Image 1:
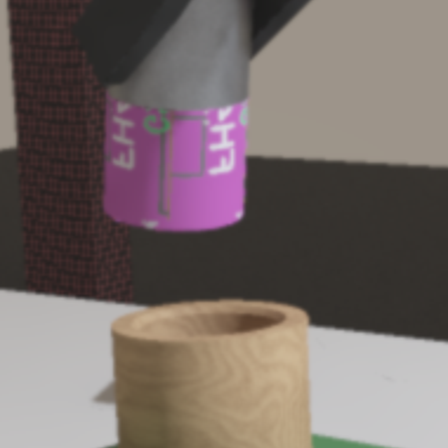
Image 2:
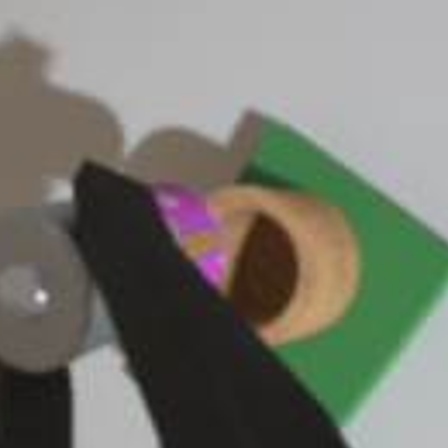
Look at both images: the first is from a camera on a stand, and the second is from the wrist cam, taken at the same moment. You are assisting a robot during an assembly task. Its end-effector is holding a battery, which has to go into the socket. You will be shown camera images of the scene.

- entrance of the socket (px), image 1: (208, 320)
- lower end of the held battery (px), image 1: (173, 210)
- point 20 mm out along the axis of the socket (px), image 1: (204, 236)
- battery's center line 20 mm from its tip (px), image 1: (176, 128)
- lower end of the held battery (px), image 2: (167, 245)
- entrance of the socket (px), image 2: (240, 268)
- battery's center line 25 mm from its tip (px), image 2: (117, 262)
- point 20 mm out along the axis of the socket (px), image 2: (204, 272)
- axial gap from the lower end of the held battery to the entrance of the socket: 25.2 mm
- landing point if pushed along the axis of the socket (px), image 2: (215, 243)
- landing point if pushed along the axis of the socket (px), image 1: (178, 315)
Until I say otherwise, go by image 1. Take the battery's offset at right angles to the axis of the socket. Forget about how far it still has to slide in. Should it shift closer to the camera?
Yes
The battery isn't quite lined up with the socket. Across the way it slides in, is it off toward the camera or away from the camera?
away
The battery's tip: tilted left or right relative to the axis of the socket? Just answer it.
left
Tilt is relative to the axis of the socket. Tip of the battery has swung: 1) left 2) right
1
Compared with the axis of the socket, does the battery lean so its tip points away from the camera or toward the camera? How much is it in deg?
away, 8°
